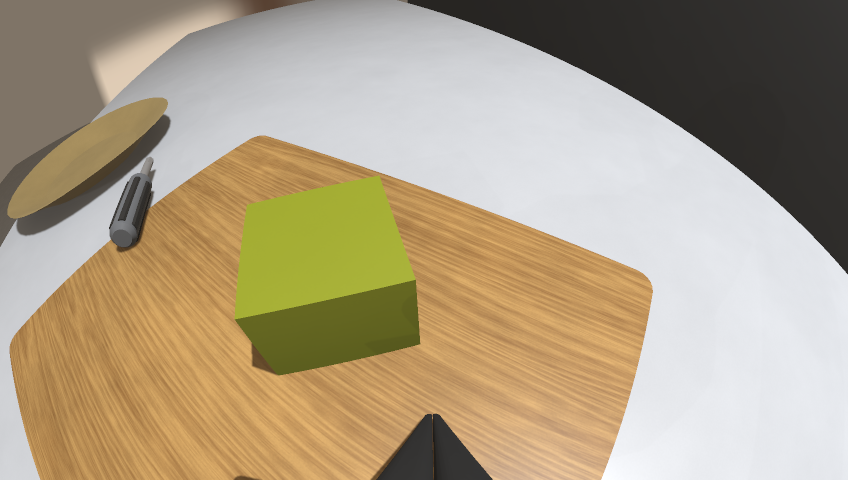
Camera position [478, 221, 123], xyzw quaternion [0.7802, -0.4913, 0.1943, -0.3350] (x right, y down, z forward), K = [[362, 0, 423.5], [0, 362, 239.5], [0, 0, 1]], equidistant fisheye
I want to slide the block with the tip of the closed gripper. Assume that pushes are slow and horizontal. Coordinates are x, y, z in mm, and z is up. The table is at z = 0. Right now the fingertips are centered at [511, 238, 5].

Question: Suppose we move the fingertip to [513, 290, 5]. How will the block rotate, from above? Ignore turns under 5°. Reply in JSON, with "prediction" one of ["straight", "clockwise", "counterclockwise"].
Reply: {"prediction": "clockwise"}

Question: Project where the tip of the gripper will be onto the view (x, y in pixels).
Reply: [309, 350]
